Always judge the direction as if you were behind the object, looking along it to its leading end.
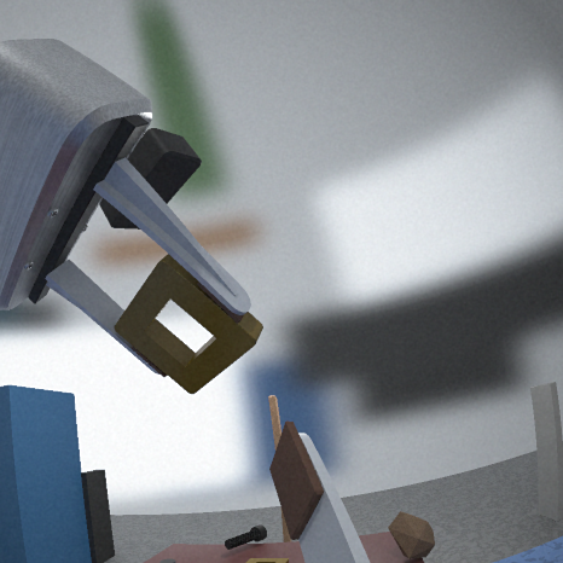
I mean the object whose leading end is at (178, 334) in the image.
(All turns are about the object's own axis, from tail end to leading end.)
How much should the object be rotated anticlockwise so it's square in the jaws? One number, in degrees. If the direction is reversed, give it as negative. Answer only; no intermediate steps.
5
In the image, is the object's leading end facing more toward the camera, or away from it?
Toward
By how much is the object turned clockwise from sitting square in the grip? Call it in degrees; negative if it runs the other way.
5
